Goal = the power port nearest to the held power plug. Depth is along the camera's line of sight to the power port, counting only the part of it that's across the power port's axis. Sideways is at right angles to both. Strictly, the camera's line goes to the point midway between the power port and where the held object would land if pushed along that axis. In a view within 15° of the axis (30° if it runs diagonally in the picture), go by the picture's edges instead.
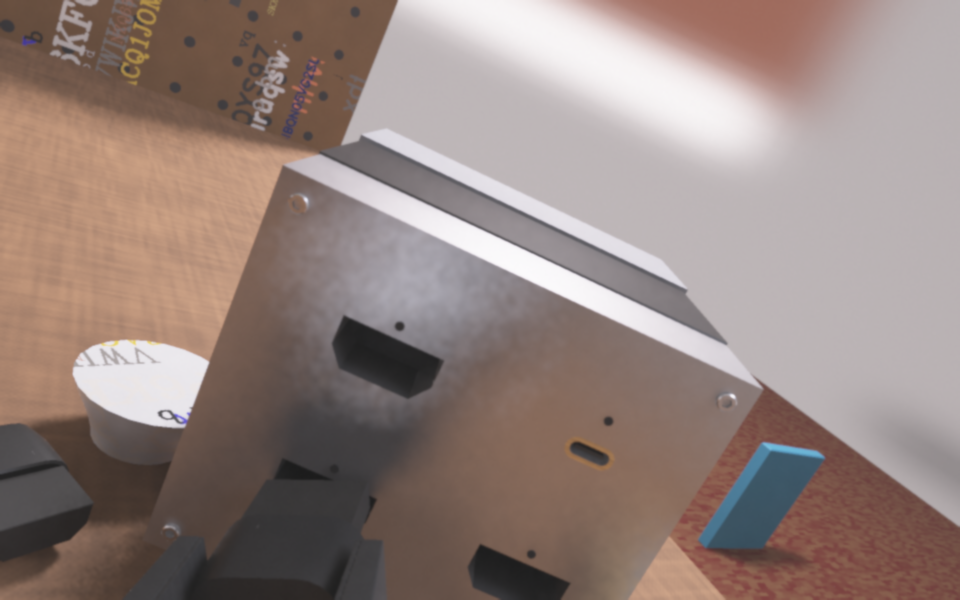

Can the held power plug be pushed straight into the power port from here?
No. Roll the held power plug 26 deg clockwise, as seen from its rear end. Then slide it straight in.
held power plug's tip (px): [319, 501]
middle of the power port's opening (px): [320, 498]
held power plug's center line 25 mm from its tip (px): [281, 578]
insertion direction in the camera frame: [0.05, -0.28, 0.96]
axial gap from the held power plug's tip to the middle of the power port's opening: 1.1 mm
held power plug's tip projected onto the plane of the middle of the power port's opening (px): [320, 499]
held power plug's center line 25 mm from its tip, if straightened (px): [281, 578]
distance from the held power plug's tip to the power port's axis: 0.0 mm
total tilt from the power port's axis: 0 deg
